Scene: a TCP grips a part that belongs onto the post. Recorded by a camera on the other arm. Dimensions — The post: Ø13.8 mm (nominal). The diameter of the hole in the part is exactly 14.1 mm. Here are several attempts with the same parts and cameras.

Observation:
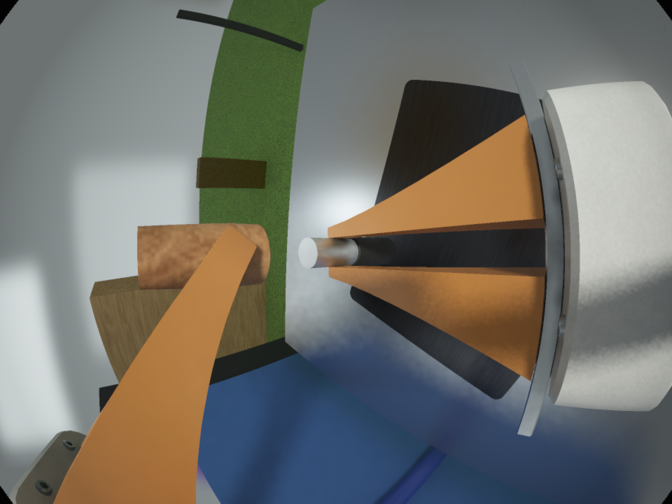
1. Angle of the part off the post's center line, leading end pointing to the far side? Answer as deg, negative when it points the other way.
0

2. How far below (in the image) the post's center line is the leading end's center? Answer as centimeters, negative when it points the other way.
0.0

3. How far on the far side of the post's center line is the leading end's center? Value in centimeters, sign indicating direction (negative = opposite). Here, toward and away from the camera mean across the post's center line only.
0.0

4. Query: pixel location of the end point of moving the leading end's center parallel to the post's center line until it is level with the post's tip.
(307, 253)

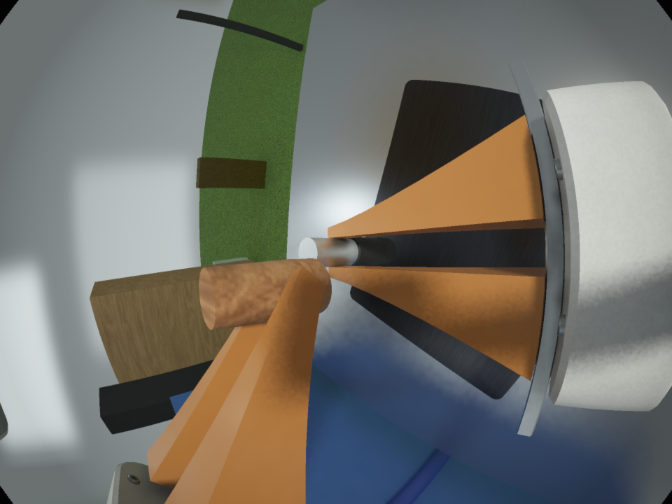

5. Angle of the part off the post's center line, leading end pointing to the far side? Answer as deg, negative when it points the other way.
0

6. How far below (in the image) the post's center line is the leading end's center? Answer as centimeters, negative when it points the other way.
1.4

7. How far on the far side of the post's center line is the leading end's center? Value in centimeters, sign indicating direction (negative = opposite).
-0.6

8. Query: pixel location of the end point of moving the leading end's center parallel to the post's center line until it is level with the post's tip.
(319, 285)

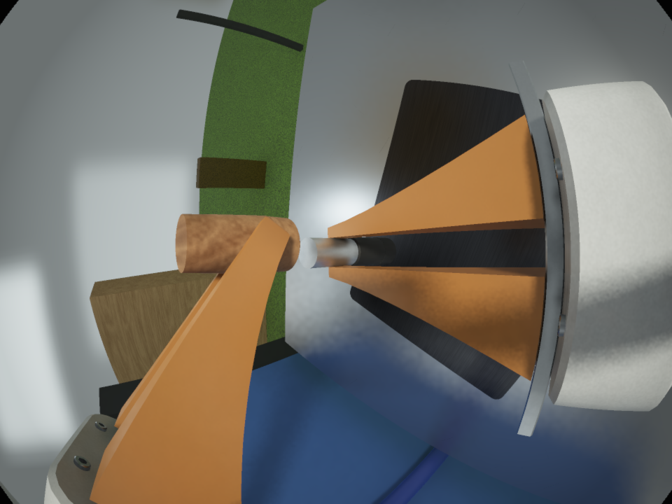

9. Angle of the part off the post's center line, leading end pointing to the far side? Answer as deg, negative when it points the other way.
3

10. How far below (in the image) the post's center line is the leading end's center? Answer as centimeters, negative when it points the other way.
-0.4

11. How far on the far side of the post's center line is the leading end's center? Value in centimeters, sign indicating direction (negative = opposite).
0.4

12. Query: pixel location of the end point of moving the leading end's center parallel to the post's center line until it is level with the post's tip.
(301, 244)

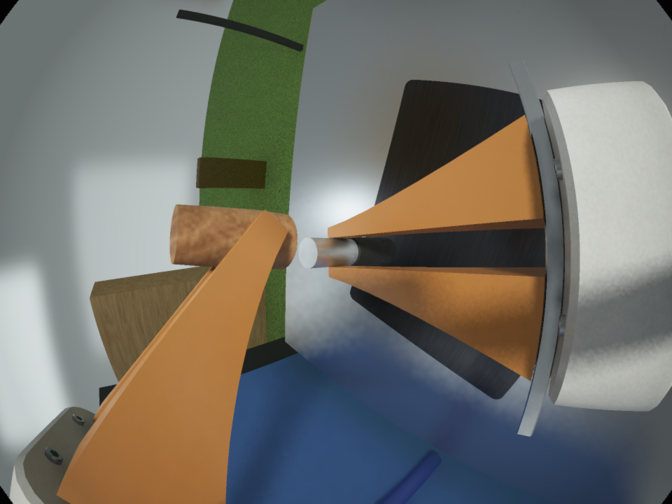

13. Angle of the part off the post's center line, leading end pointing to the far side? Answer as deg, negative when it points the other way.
0

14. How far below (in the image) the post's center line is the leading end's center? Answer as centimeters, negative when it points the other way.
-0.5

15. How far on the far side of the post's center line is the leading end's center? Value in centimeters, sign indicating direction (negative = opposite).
0.2

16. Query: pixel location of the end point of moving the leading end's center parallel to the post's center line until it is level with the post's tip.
(305, 241)

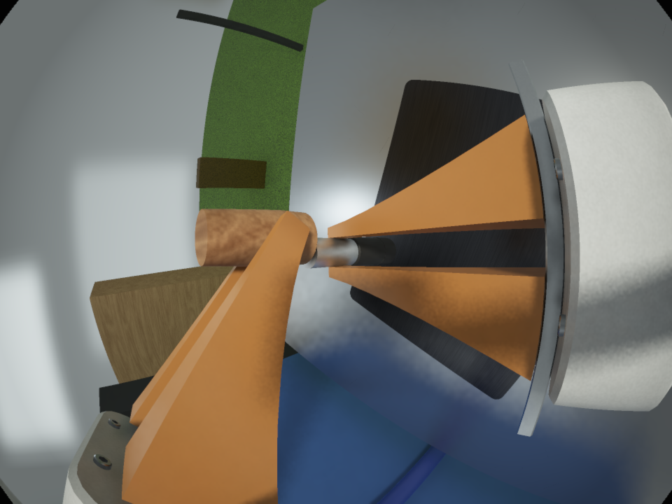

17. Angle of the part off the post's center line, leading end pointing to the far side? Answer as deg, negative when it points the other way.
0

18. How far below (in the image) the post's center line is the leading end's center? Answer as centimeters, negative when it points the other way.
-0.6

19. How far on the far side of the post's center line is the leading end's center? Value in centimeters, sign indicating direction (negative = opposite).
0.2

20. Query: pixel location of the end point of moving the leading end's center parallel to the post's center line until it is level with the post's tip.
(304, 238)

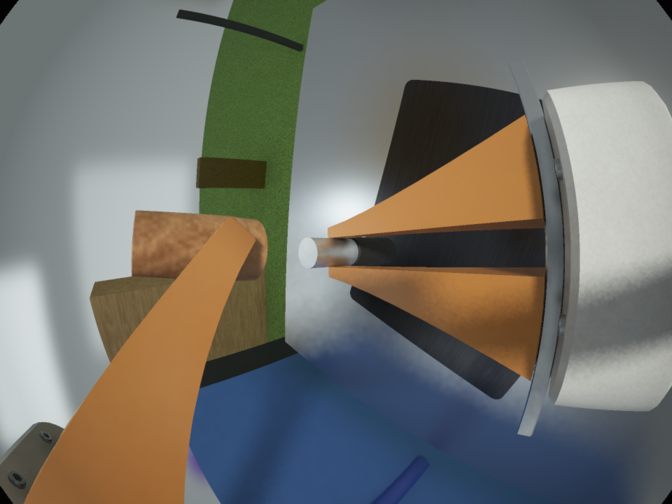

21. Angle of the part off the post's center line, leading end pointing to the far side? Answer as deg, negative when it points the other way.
3

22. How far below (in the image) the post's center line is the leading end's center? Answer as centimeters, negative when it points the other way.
-0.2

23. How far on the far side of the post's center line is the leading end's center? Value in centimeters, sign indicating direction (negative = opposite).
0.0

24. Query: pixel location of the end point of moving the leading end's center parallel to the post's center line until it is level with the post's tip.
(307, 249)

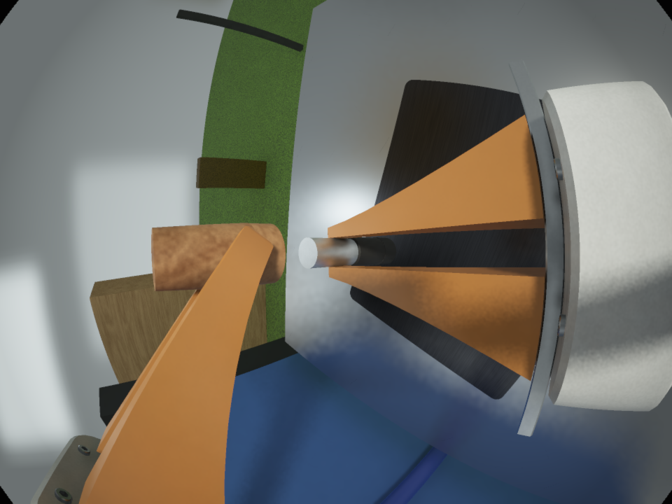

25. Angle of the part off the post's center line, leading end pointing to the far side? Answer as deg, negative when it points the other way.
0

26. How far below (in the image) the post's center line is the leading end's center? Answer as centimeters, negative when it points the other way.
0.0

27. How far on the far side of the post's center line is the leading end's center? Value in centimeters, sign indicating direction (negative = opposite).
-0.2

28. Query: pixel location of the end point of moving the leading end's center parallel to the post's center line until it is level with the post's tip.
(310, 252)

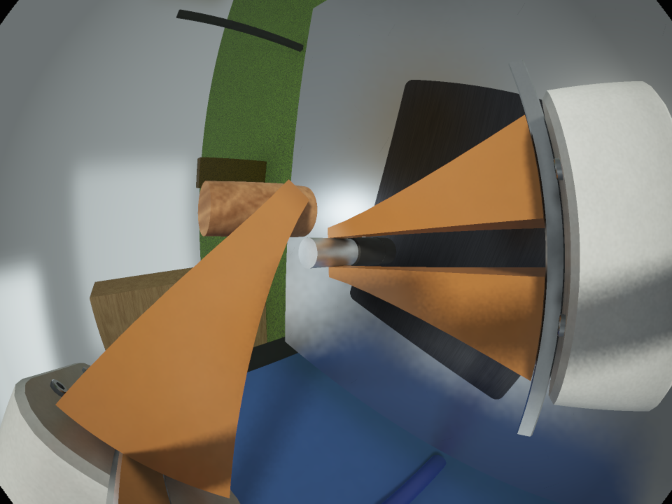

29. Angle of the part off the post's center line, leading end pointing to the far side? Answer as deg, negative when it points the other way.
0

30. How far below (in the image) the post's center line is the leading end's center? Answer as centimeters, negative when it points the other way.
-1.8

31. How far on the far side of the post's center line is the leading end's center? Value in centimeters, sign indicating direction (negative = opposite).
0.5

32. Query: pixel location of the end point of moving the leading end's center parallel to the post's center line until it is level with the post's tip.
(302, 211)
